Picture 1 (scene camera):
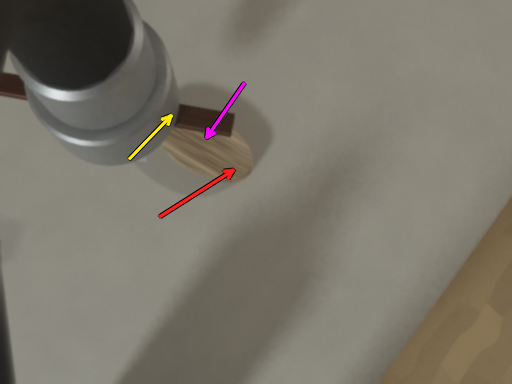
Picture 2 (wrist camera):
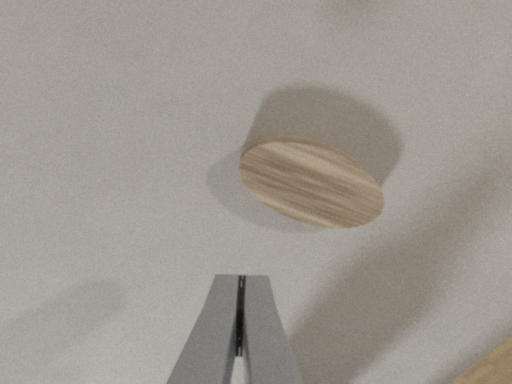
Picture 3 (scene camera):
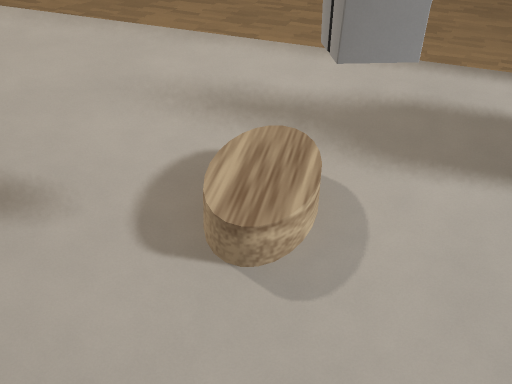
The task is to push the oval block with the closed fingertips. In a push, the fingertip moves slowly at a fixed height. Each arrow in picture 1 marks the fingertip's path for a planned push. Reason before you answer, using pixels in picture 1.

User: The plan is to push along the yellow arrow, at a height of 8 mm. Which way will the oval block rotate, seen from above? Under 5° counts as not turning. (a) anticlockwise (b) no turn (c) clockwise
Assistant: Center of mass: (202, 143)
Path: (129, 158) to (170, 116)
Looking along the push, its line passes 30 mm left of the center of mass.
Pushing on the left turns it clockwise.
Answer: c
